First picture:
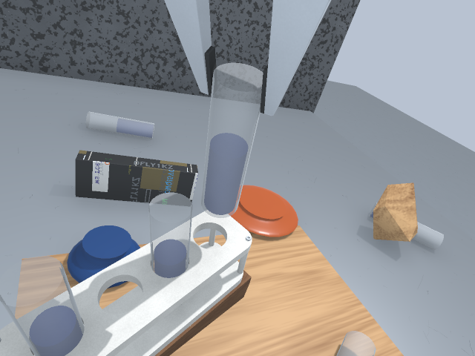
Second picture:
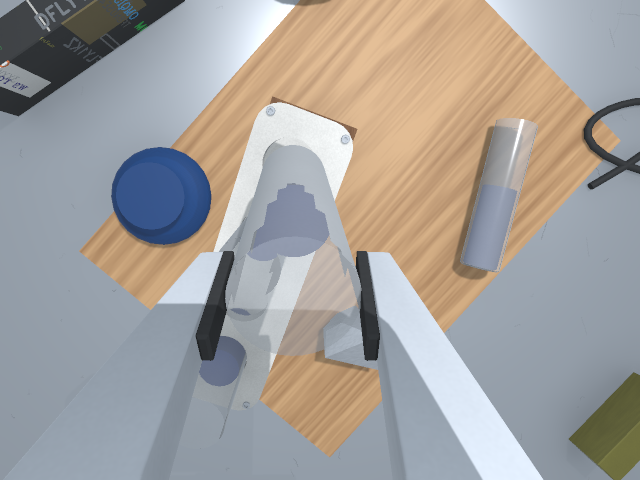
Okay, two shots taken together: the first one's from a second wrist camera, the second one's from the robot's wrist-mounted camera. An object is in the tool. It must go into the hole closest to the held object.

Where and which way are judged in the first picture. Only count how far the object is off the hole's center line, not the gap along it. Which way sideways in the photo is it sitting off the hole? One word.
right
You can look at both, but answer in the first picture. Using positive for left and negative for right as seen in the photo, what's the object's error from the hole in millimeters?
-3.4 mm
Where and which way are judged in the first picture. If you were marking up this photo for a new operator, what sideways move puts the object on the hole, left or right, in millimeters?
Left, 3.4 mm
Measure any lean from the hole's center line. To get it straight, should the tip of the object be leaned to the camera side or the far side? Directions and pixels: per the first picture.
Lean it 8° to the camera side.
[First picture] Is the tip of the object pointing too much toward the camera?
No
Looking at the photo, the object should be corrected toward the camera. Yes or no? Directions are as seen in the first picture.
No
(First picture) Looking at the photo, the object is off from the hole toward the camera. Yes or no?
Yes
